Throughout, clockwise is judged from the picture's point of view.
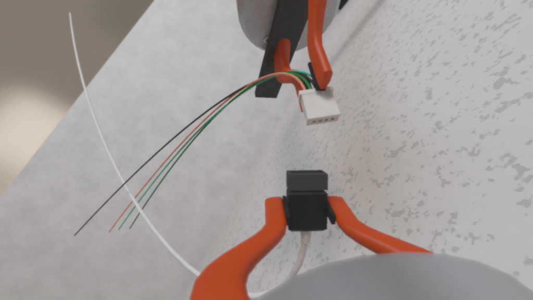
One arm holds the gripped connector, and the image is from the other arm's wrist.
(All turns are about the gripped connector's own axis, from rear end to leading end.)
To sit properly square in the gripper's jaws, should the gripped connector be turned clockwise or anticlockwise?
clockwise
